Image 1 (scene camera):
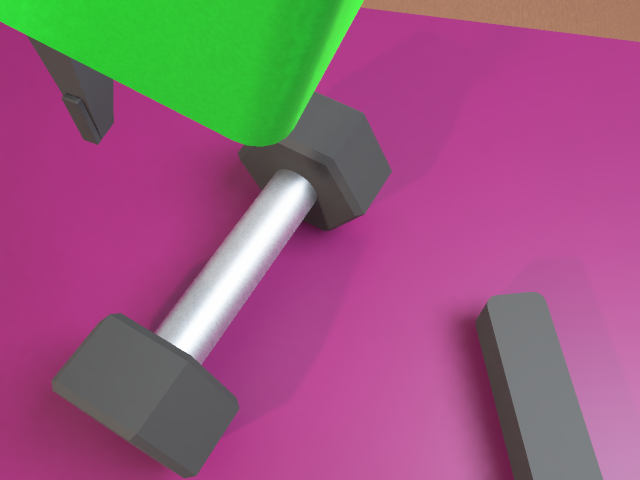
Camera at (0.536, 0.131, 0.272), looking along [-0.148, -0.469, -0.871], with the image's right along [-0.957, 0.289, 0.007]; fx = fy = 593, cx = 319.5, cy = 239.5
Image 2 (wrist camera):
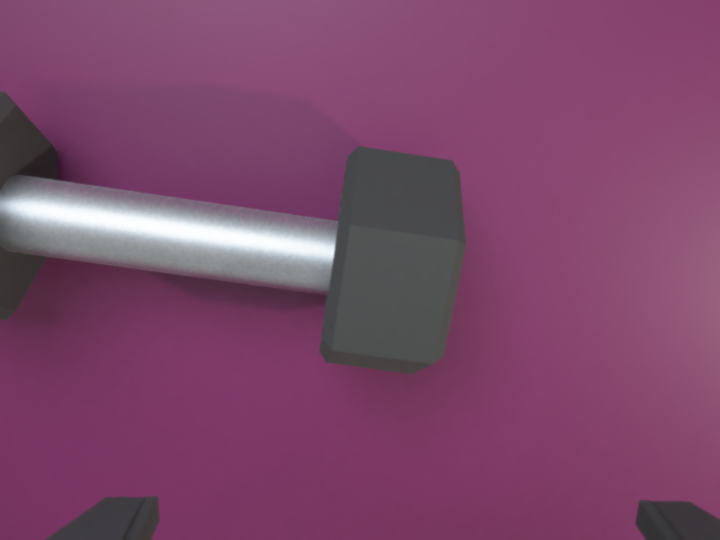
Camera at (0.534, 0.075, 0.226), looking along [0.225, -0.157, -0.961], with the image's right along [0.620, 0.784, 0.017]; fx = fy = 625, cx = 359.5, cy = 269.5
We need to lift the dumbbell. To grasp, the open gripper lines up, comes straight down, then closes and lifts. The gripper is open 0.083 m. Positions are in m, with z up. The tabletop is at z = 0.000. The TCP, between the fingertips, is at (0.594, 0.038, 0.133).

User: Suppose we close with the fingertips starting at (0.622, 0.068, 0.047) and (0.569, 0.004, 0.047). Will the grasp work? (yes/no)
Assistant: no
